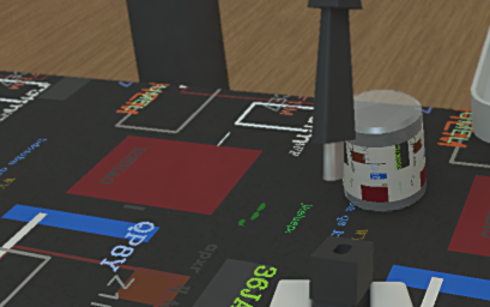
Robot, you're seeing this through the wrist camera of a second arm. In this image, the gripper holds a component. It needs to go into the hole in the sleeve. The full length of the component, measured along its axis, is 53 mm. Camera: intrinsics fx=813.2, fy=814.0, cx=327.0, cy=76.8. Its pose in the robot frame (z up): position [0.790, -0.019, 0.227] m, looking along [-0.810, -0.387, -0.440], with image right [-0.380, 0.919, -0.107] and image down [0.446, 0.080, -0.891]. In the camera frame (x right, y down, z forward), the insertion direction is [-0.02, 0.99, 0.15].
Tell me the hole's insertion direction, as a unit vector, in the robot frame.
[0.32, 0.00, -0.95]
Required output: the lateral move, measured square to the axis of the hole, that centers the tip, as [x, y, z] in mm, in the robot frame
[-0.6, 1.6, -0.2]
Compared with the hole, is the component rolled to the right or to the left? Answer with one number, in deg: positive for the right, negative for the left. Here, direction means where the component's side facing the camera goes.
-15
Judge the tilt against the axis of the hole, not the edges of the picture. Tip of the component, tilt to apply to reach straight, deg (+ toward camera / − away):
-8°
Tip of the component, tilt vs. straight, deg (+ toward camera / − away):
8°
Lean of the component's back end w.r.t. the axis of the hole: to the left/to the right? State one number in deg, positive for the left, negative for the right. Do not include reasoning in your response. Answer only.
1
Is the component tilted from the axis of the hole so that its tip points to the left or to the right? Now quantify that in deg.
1 degree right
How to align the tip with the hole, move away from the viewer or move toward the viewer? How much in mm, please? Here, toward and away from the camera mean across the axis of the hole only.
0.0 mm
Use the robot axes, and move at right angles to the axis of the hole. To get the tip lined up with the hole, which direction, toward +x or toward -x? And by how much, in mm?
0.6 mm -x
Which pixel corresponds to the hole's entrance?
[342, 248]
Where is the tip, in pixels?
[333, 178]
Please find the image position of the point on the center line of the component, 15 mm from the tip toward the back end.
[334, 83]
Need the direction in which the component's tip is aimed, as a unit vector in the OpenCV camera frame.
[-0.01, 1.00, 0.02]
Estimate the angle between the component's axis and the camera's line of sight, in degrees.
82
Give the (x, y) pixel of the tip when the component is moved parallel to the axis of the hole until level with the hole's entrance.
[331, 248]
